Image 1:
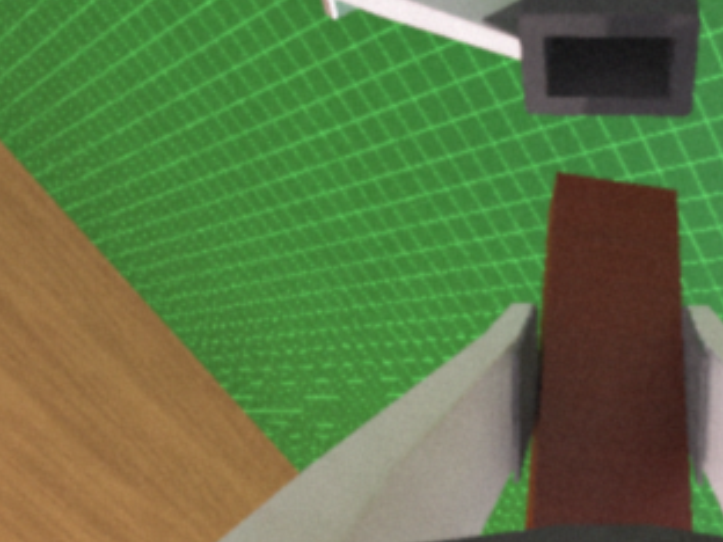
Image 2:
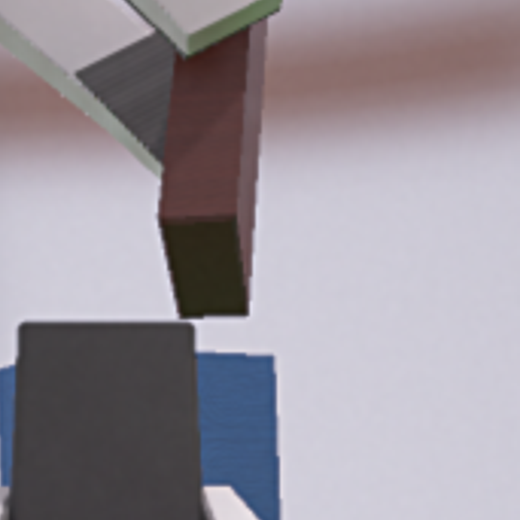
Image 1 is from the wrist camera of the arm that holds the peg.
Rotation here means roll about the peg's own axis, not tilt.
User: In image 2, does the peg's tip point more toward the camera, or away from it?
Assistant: Toward
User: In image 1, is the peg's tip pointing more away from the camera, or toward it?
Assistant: Away
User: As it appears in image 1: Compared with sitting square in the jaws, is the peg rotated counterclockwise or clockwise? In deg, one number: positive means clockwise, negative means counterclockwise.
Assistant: 11
